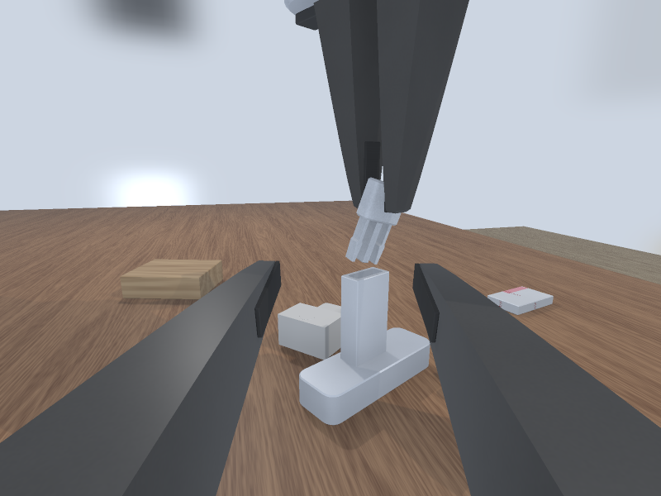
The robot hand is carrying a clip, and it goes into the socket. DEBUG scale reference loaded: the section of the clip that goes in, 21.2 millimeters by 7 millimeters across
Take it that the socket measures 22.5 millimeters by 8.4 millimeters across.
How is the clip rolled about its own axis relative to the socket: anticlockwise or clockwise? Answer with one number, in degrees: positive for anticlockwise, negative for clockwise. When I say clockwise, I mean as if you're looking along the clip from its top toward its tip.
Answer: -10
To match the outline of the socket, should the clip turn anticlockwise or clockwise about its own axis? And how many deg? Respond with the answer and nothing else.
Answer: Anticlockwise, 10 degrees
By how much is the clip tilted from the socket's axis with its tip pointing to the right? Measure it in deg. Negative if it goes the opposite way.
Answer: -18
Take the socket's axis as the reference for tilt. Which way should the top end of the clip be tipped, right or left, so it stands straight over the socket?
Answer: It should be tipped left.
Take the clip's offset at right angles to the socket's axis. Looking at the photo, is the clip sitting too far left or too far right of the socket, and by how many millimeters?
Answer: Too far left, 2.7 mm
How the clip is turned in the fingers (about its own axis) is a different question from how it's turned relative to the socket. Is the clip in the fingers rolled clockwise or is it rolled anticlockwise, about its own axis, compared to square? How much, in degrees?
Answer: Clockwise, 8 degrees
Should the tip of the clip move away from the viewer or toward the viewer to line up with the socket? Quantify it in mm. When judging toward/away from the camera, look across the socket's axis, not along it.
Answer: Away, 2.7 mm
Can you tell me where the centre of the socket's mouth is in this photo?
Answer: (365, 273)
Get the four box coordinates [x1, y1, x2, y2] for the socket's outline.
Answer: [347, 268, 383, 279]
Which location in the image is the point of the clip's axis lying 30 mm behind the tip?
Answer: (379, 211)
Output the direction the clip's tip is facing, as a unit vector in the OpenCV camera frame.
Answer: [-0.31, 0.91, 0.26]
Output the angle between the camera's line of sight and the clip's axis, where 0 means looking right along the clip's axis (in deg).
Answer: 75 degrees
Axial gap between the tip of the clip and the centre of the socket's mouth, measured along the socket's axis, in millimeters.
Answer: 8.5 mm
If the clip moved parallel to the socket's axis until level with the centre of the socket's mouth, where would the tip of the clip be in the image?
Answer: (361, 274)
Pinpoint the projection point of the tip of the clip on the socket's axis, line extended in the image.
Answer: (366, 259)
